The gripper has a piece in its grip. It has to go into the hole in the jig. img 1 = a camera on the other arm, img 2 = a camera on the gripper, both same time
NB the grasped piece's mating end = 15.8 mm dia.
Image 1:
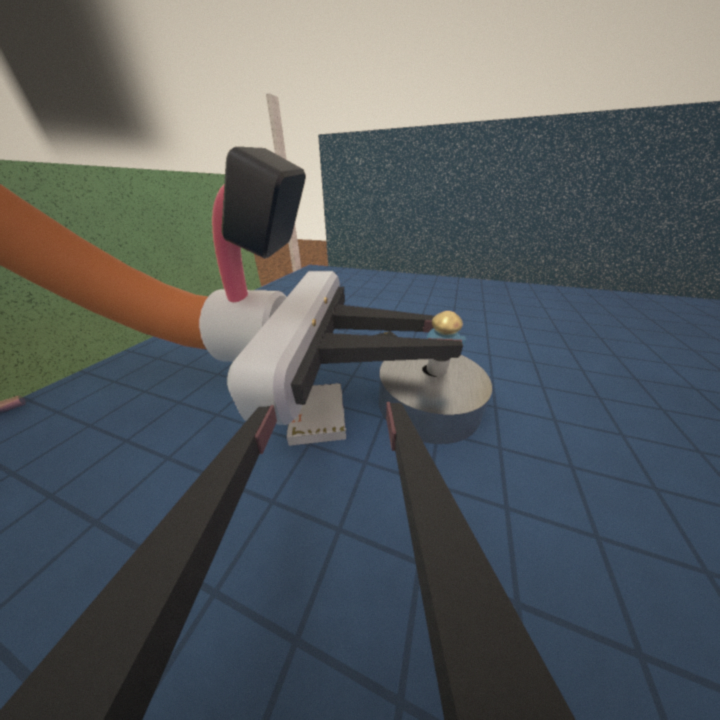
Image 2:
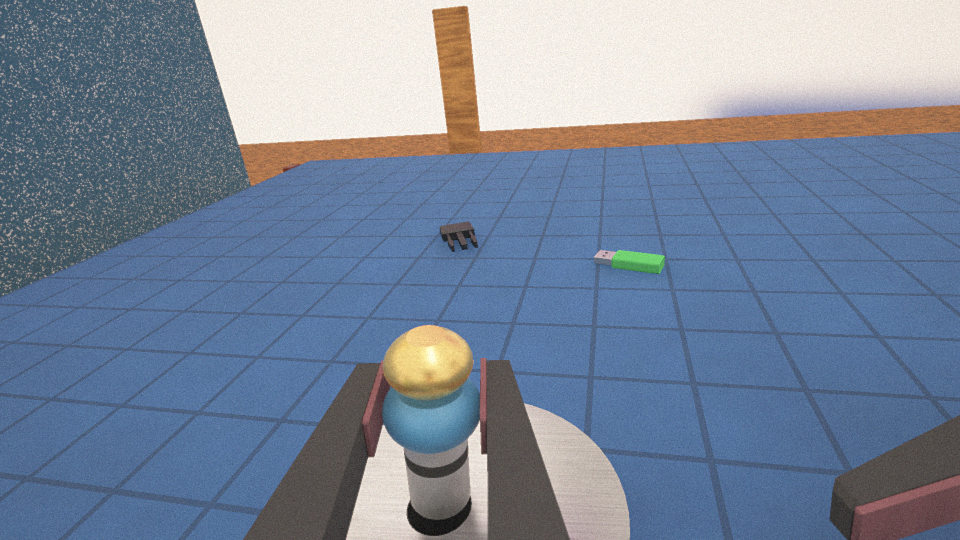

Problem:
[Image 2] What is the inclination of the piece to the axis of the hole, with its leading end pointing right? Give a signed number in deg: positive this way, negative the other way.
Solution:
-4

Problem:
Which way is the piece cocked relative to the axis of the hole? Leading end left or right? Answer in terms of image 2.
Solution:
left

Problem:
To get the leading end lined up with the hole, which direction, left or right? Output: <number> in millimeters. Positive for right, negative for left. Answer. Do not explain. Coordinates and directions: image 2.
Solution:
-1

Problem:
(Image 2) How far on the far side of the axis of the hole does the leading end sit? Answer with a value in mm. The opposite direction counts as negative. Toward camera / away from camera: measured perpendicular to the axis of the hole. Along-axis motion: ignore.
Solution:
3

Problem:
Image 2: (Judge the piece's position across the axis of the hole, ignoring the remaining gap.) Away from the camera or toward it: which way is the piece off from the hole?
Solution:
away

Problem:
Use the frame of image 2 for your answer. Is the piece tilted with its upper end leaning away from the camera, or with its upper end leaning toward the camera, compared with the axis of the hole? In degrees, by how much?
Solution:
1 deg toward
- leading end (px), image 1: (436, 370)
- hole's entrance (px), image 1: (432, 370)
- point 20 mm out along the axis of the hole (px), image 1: (436, 348)
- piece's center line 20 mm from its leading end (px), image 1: (441, 349)
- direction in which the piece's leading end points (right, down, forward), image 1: [0.02, 0.79, 0.61]
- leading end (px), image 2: (440, 494)
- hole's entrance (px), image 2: (439, 506)
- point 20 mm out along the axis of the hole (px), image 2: (428, 448)
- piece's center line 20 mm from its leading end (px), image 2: (435, 436)
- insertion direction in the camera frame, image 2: [0.09, 0.90, 0.43]
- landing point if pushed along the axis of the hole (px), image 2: (440, 496)
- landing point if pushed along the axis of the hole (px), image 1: (436, 370)

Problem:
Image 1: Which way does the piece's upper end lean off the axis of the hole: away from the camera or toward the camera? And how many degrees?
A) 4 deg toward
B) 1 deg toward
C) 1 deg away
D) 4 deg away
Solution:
A

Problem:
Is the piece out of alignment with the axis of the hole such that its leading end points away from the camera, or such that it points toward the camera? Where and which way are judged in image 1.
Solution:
away
